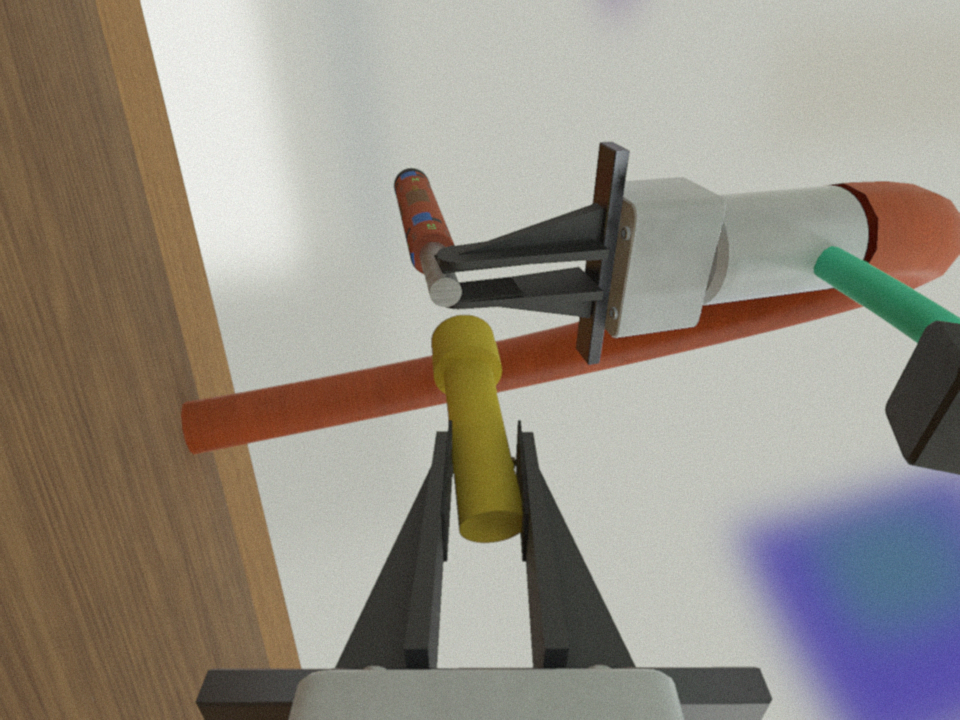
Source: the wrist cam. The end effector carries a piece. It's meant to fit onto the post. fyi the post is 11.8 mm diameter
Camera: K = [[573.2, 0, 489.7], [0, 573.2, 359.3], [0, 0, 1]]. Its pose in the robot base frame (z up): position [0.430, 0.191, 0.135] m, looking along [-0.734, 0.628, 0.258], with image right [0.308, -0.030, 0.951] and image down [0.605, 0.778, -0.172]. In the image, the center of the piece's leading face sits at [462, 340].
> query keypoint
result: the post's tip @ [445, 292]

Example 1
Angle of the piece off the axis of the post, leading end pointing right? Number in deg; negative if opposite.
5

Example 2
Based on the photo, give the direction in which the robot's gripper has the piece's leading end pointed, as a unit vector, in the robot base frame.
[-0.98, 0.00, 0.18]

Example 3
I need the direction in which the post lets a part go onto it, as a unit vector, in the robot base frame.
[-0.99, 0.10, 0.11]

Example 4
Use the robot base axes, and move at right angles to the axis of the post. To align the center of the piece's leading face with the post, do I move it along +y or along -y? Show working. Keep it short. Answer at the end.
Move right ≈ -0.6 mm, along [0.08, -0.24, 0.97]
Move to the far side ≈ -1.7 mm, along [0.12, 0.97, 0.23]
y: -0.6 × -0.24 + -1.7 × 0.97 = -1.5 mm
So: -y

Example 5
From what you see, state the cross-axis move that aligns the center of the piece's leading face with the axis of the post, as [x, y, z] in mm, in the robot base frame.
[-0.3, -1.5, -1.0]

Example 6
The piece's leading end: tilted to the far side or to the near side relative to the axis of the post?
Near side

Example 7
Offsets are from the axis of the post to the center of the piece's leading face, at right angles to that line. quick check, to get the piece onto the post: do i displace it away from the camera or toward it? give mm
toward the camera, 1.7 mm

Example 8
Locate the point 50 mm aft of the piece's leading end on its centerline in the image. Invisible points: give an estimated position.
[481, 457]

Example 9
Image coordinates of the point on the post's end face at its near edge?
[441, 278]

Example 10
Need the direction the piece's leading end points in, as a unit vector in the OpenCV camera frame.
[-0.13, -0.62, 0.77]

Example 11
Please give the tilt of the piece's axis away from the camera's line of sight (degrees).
37°

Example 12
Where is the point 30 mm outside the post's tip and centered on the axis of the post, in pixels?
[458, 334]

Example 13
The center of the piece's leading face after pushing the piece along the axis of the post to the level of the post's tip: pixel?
[448, 296]
